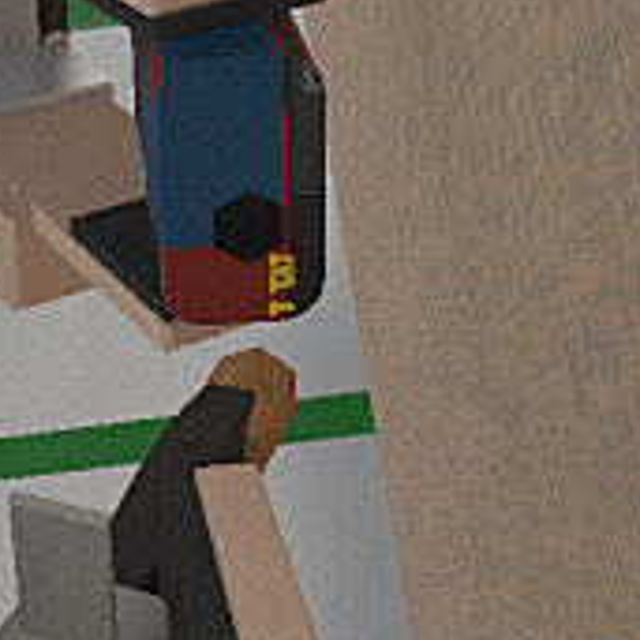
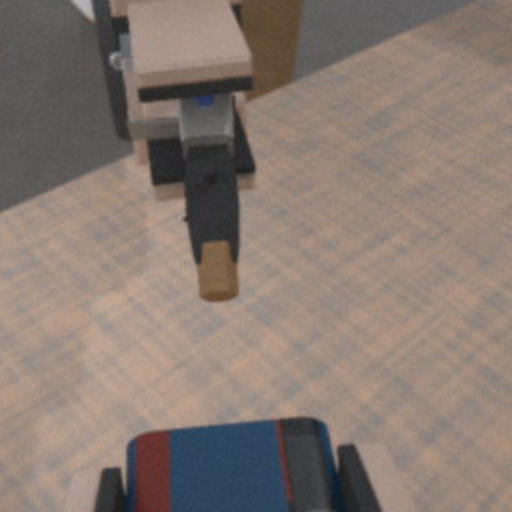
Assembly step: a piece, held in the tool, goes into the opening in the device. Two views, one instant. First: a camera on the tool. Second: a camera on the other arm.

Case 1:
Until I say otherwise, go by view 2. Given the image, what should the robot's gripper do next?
Tilt the piece's tail end 26.6° farther from the camera, pivoting on its leading end. Move the piece 2.5 mm right and 3.3 mm farther from the camera. Then guide it straight in.
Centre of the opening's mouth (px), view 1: (249, 227)
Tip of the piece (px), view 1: (259, 381)
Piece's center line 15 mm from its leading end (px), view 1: (189, 502)
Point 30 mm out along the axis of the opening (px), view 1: (303, 413)
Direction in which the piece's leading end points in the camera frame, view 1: [0.43, -0.41, 0.80]
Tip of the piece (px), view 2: (219, 296)
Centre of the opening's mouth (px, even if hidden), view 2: (252, 454)
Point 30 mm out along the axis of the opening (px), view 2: (234, 304)
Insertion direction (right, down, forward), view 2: [0.08, 0.70, -0.71]
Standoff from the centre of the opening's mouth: 29.1 mm
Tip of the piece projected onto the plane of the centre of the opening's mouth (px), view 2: (233, 443)
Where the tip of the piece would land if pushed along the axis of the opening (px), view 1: (215, 205)

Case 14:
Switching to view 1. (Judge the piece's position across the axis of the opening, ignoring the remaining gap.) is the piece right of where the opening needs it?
no

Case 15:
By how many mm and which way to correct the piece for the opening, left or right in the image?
2.6 mm right

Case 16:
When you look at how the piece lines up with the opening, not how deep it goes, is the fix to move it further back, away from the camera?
Yes
